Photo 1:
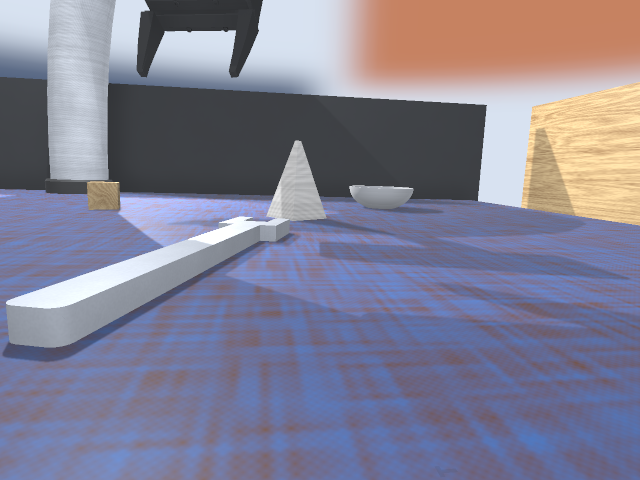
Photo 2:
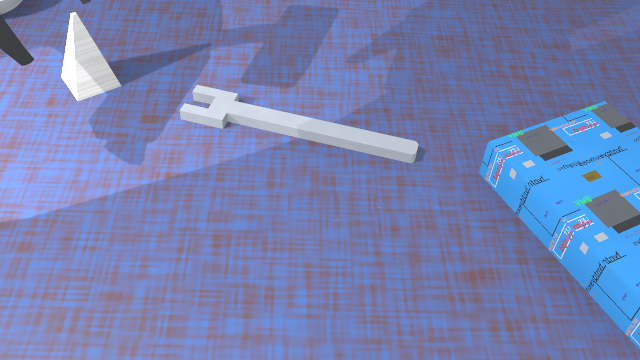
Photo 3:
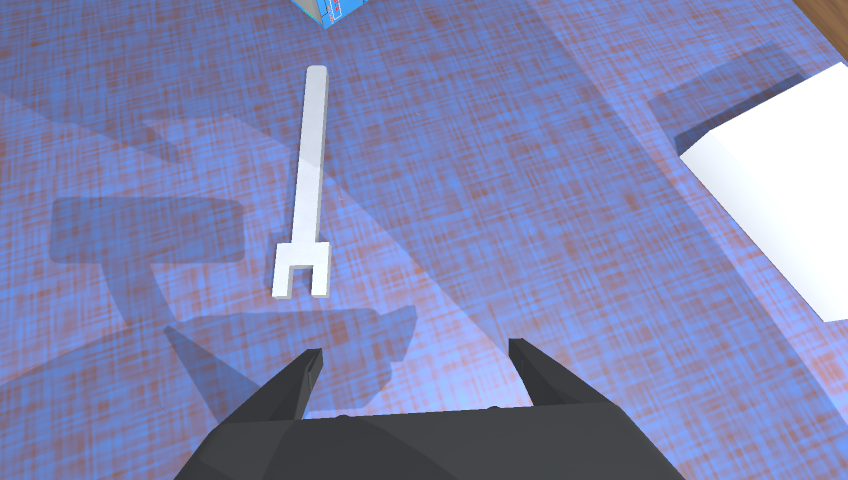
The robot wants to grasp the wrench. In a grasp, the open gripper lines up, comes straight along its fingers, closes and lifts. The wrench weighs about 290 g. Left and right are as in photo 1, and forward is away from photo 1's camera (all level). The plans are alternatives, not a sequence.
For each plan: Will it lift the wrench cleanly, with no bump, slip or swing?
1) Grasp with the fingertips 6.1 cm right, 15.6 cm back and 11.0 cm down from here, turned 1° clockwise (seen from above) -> Yes.
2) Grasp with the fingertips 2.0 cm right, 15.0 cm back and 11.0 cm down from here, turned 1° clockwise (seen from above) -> No.
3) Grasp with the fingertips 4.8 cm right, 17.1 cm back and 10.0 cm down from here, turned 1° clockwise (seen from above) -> No.
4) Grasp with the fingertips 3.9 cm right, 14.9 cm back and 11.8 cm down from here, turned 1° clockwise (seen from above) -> No.
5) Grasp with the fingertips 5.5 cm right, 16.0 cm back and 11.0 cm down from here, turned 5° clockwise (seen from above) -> Yes.
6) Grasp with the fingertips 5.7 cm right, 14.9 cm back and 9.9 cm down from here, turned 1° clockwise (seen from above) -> No.
